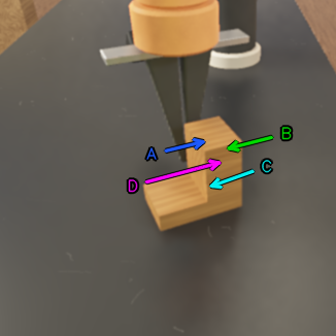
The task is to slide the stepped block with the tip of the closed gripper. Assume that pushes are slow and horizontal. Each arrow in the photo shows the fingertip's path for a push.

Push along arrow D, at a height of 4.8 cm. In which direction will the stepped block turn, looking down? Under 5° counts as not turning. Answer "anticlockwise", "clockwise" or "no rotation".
anticlockwise
